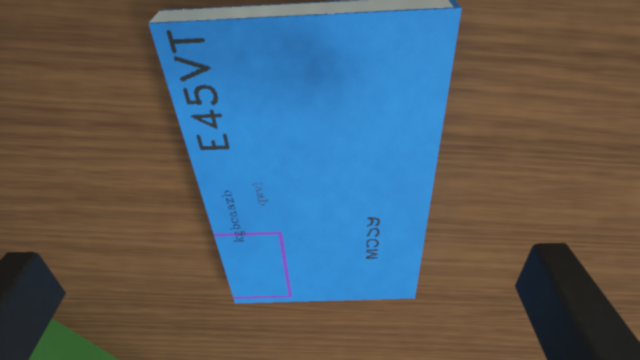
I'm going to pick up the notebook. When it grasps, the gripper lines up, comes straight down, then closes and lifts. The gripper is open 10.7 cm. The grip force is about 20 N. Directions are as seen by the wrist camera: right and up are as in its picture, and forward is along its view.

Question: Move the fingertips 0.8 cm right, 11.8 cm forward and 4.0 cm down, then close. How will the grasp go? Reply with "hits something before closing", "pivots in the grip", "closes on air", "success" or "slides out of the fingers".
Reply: success

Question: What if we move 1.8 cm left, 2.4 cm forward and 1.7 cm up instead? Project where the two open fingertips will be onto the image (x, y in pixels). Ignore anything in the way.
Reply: [43, 195] and [418, 187]

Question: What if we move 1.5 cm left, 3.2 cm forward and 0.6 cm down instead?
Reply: [71, 269] and [421, 264]

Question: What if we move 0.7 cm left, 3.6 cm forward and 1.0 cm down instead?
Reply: [102, 280] and [443, 275]
